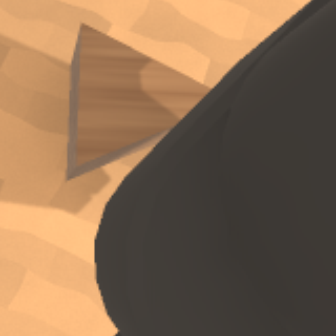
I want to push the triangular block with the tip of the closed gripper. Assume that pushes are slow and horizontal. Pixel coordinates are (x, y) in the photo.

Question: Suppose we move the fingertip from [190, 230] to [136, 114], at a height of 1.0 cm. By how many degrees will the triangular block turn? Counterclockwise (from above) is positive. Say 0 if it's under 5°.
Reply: 22
